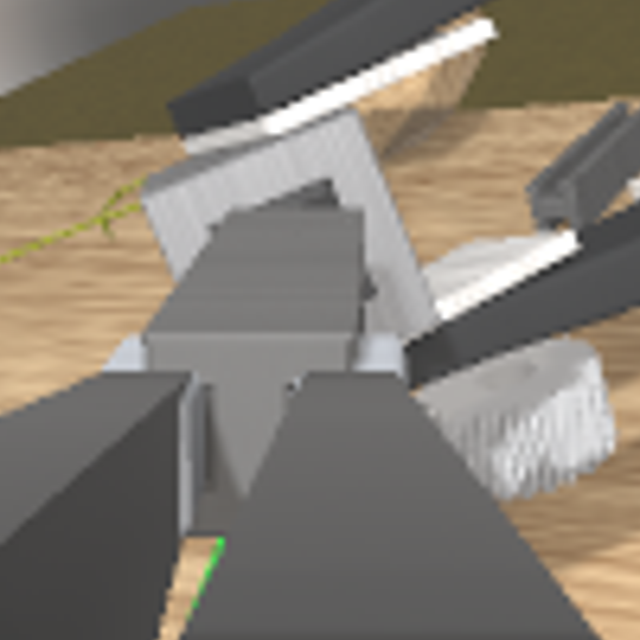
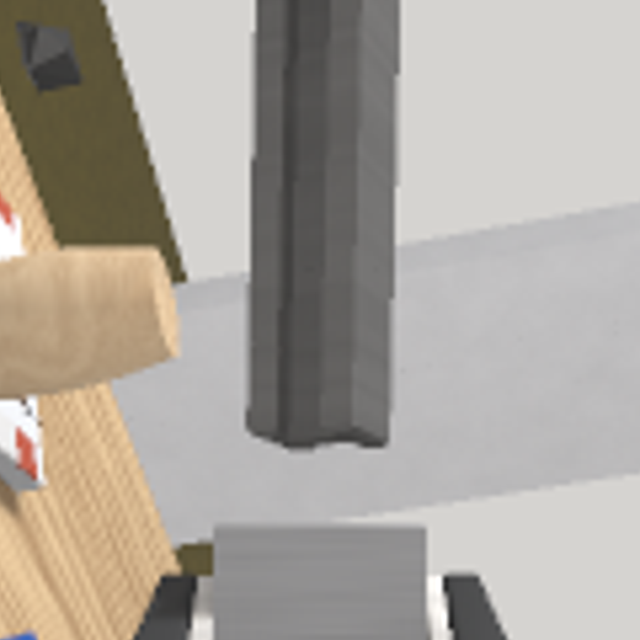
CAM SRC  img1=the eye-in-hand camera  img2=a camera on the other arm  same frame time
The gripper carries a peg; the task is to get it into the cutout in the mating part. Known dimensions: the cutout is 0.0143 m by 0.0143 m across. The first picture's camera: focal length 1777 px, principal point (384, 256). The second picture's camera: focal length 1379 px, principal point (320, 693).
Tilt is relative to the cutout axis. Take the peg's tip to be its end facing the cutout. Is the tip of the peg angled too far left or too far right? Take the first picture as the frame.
Too far right
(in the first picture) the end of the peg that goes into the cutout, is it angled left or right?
right
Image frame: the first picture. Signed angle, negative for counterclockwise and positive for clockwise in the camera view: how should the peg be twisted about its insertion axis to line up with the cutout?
-22°
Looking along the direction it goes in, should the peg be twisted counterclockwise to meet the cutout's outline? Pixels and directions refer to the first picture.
Yes.
